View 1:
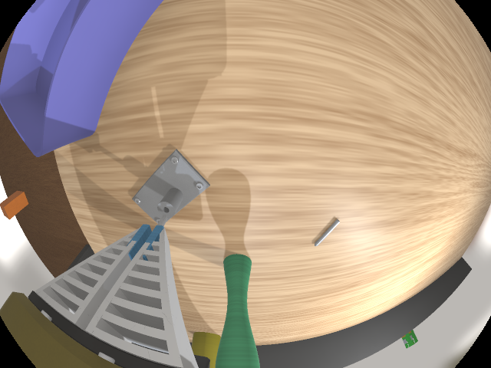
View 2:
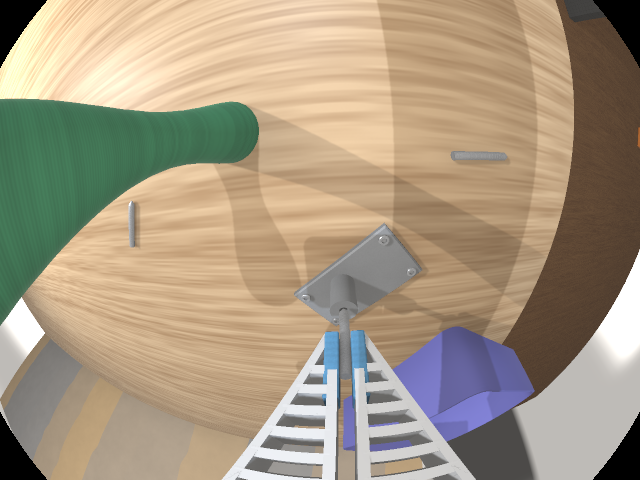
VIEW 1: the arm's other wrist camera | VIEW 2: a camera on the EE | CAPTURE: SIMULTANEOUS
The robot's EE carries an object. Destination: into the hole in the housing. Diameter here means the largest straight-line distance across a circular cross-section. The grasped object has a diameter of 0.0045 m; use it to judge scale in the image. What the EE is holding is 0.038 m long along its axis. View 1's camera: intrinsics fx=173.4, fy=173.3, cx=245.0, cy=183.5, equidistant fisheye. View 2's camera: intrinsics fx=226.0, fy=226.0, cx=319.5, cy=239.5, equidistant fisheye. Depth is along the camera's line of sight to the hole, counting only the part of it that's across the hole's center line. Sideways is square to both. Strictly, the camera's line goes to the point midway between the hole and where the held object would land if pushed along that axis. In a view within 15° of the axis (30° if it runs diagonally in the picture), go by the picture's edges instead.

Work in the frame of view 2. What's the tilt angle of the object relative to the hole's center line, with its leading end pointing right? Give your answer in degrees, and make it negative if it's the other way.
0

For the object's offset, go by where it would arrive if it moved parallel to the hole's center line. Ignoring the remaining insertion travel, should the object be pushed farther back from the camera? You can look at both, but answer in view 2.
Yes.

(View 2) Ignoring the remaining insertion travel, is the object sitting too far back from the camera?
No.

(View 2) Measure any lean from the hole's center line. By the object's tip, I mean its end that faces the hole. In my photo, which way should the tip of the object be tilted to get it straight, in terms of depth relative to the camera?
Toward the camera
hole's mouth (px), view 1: x=166, y=209
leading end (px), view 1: x=166, y=215
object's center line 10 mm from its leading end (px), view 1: x=161, y=224
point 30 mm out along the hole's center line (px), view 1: x=149, y=237
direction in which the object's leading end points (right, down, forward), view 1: [-0.02, -0.47, 0.88]
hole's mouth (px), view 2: x=343, y=311
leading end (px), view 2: x=343, y=309
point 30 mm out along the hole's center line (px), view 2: x=345, y=362
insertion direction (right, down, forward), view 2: [0.05, -0.46, 0.89]
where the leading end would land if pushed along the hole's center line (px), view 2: x=343, y=306
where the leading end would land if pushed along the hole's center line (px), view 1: x=166, y=213
